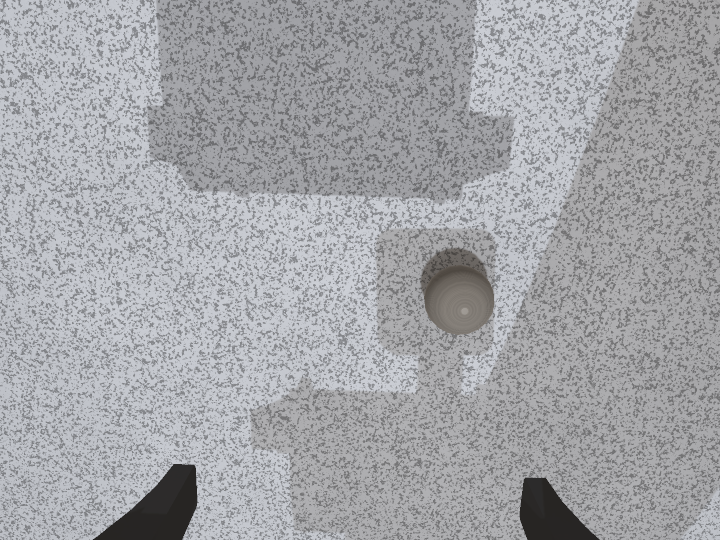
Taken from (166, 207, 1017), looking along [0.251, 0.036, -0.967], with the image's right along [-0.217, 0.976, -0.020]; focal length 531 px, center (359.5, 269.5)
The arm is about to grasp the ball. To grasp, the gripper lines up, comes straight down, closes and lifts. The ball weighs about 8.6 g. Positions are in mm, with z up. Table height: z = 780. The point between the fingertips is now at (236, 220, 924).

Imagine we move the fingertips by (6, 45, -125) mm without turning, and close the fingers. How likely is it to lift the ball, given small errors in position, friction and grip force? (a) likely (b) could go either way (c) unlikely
c

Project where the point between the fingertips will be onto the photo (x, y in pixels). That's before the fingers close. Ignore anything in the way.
(462, 333)

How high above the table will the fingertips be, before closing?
19 mm

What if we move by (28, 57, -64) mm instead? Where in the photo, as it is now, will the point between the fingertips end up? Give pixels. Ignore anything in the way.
(509, 469)

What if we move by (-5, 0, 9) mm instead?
(363, 499)

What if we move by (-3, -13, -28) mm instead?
(314, 398)

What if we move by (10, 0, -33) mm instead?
(353, 441)

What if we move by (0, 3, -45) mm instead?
(372, 389)
